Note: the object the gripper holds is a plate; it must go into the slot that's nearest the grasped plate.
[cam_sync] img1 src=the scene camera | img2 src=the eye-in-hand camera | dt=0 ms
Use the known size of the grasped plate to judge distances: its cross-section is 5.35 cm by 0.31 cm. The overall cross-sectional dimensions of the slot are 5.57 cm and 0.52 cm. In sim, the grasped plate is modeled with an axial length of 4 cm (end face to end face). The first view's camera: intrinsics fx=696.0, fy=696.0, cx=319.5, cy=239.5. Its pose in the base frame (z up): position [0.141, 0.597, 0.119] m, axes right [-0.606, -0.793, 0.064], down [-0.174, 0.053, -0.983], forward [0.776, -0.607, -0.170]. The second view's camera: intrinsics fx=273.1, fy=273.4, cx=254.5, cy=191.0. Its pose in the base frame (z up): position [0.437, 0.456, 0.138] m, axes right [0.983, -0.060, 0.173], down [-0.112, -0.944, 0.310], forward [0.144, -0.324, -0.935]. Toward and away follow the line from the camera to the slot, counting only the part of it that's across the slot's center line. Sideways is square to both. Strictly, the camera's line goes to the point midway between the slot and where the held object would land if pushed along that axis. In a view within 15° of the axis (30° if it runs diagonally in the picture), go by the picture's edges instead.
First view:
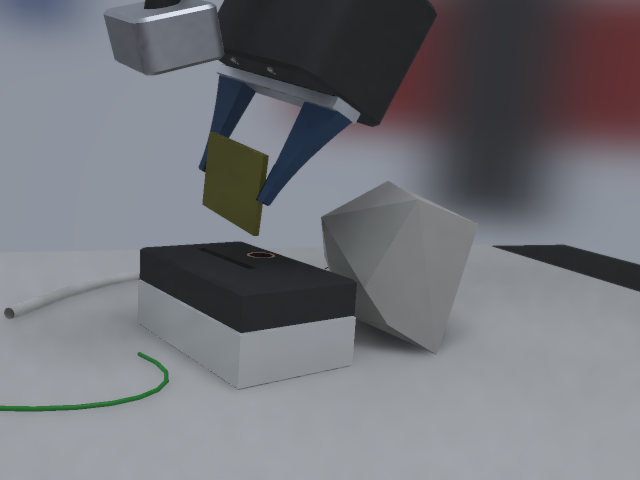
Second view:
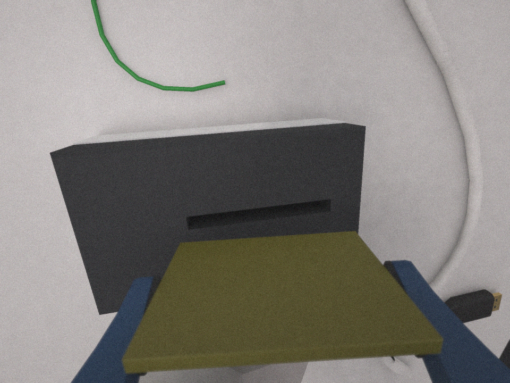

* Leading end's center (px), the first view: (229, 219)
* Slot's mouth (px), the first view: (225, 258)
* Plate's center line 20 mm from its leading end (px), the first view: (233, 182)
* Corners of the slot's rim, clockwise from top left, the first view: (196, 248), (204, 248), (257, 268), (248, 269)
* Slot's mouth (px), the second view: (261, 214)
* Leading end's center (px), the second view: (267, 241)
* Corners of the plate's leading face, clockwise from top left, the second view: (180, 242), (355, 230), (354, 239), (181, 251)
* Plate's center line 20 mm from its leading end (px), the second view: (272, 281)
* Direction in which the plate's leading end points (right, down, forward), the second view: [-0.02, -0.31, 0.95]
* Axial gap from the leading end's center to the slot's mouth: 21 mm
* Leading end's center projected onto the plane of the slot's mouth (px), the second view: (255, 214)
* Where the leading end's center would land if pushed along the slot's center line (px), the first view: (227, 258)

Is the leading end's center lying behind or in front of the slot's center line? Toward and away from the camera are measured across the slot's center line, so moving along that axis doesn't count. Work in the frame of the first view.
In front

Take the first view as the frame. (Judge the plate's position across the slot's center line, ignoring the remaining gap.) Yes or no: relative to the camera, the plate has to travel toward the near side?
No

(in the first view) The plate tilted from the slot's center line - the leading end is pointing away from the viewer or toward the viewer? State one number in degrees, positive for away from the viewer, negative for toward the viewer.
8.2

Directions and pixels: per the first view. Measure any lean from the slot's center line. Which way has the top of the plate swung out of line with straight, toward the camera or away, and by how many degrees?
Toward the camera, 8.2°

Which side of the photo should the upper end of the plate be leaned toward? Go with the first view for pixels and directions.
The left.

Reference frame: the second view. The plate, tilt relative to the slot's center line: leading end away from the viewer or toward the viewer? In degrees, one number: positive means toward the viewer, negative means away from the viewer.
-3.9

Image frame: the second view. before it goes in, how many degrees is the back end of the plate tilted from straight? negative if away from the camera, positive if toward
+3.9°

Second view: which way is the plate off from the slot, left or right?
left
